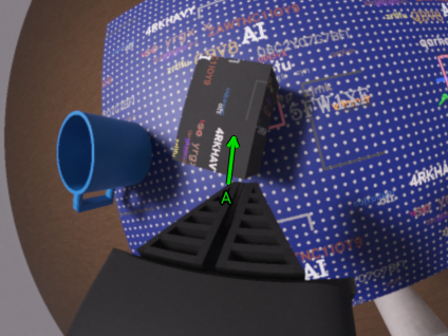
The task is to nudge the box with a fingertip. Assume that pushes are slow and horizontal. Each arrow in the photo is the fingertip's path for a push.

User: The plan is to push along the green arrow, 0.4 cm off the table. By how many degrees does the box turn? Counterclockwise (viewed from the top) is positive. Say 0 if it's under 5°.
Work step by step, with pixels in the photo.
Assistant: The push goes from (228, 183) to (233, 137).
In the photo, it goes mostly up.
The center of mass is at (229, 118). Projected to the push's height, it's at (237, 121).
The push's line passes through the center of mass.
Pushing up, through the center of mass, slides it with almost no turn.
Answer: 0
